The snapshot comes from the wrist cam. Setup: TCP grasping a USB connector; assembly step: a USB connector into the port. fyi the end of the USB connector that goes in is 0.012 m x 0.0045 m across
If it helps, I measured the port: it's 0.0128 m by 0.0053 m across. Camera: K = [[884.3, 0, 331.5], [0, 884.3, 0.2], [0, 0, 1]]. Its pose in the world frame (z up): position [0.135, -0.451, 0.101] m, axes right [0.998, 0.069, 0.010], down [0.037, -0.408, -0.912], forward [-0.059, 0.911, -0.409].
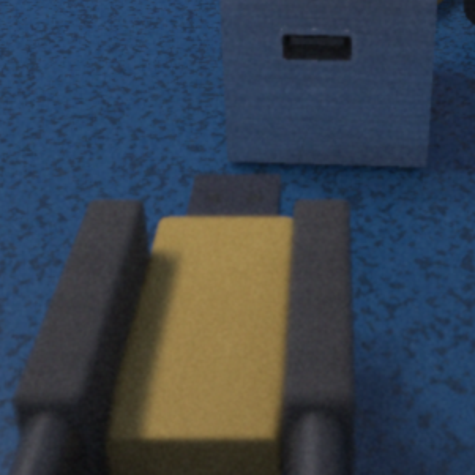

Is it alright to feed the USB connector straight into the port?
No. Tilt the USB connector's rear end 2 degrees to the left, pivoting on its leading end. Shift the USB connector 9 mm to the right and 2 mm nearer to the camera. Then slide it straight in.
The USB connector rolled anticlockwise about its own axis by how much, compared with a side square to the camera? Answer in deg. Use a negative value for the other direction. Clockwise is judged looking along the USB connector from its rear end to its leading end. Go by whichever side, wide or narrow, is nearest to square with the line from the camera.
10
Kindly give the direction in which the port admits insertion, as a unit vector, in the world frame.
[-0.04, 1.00, 0.00]
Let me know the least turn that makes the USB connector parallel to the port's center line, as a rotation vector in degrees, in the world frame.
[-1, 0, -2]
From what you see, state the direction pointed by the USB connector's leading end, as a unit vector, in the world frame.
[-0.07, 1.00, 0.02]
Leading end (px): (238, 186)
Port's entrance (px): (316, 47)
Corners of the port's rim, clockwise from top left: (281, 33), (351, 35), (351, 61), (282, 59)
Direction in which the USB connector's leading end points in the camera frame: [0.00, -0.43, 0.90]
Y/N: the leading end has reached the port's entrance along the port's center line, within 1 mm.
No
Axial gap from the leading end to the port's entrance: 42 mm
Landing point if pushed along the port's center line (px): (268, 47)
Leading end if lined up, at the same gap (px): (301, 186)
